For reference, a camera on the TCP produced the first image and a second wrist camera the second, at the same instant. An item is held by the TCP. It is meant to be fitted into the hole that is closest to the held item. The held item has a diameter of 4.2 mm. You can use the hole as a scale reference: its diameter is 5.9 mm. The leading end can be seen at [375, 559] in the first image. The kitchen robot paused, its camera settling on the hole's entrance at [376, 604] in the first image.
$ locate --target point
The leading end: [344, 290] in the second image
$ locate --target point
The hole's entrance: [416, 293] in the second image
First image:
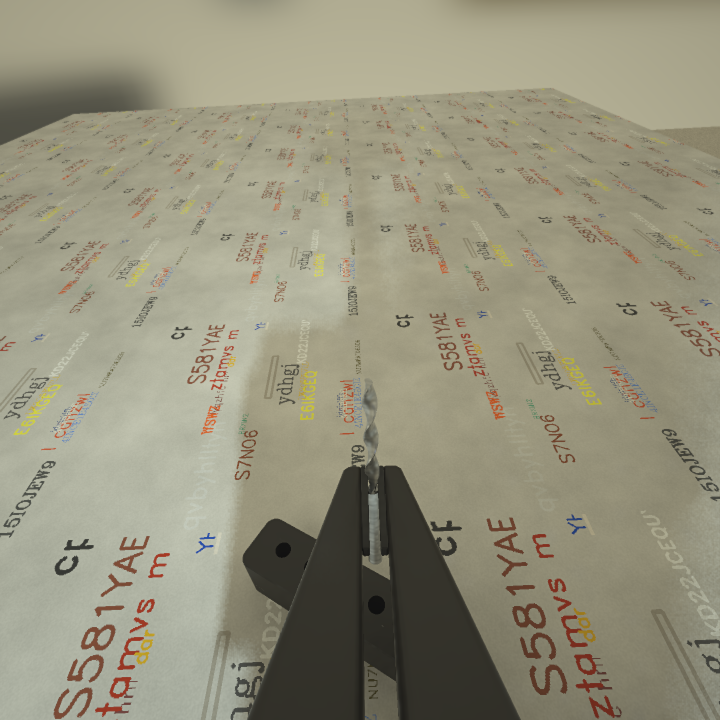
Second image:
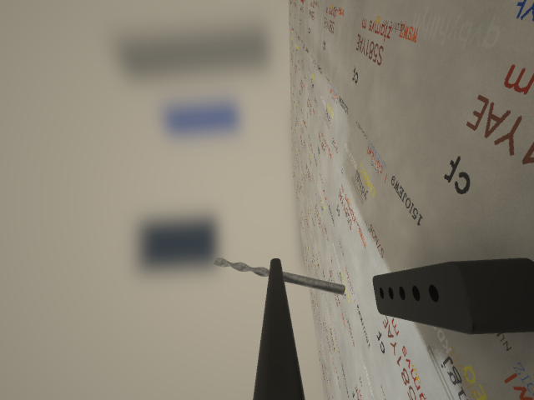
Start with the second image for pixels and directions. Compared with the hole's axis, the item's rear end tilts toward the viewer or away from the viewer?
Away

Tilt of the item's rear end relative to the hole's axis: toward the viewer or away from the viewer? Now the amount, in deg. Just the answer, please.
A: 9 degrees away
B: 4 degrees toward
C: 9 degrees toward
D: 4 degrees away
A

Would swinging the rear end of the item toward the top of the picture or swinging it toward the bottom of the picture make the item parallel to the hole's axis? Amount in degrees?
Down, 16 degrees

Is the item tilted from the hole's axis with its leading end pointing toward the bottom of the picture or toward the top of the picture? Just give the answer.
Down

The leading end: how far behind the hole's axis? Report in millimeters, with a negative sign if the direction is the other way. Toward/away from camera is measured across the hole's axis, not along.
1.1

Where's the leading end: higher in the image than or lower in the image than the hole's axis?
Higher

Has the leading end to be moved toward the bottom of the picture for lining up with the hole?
Yes
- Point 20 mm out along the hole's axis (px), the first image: [375, 580]
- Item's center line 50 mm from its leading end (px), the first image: [369, 415]
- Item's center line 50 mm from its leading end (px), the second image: [234, 265]
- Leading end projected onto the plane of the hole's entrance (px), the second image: [413, 287]
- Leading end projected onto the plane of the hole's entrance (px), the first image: [376, 596]

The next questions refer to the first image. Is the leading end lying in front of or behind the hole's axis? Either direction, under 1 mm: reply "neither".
Behind

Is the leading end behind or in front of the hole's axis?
Behind
